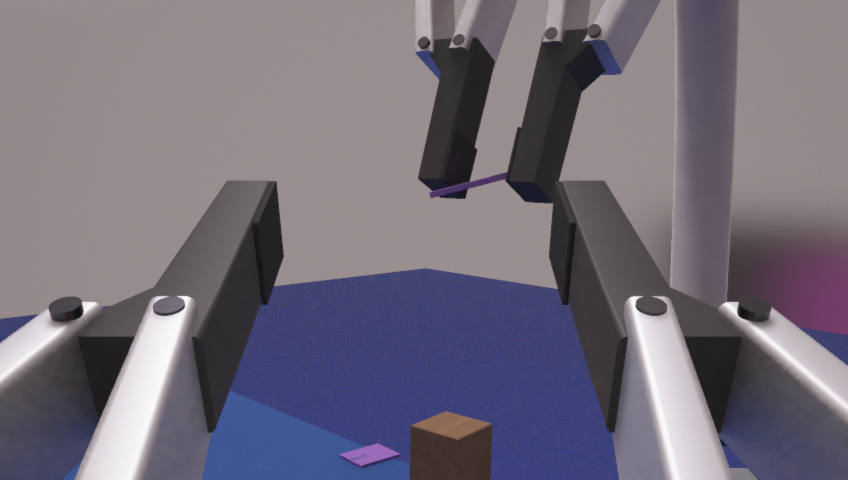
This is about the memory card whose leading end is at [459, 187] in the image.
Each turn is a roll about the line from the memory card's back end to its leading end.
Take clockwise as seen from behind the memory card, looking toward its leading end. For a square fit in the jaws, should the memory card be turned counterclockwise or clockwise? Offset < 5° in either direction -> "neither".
Counterclockwise

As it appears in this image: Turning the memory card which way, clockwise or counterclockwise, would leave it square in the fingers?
Clockwise

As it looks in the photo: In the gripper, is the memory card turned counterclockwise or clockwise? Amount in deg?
15° counterclockwise
